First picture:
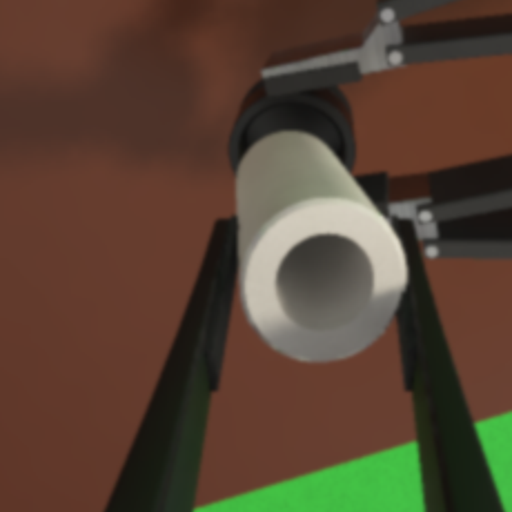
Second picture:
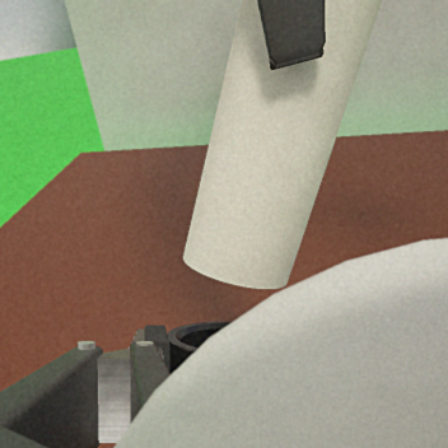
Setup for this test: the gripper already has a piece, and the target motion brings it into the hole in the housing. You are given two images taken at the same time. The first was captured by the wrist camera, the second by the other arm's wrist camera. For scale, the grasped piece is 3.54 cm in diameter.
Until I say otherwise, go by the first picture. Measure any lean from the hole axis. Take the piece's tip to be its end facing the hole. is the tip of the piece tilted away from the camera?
yes

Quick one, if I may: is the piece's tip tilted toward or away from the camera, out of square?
Away

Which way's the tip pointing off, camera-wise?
Away from the camera.

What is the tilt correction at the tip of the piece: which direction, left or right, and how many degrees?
Right, 7°

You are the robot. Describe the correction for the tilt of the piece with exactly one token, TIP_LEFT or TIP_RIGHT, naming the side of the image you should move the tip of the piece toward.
TIP_RIGHT
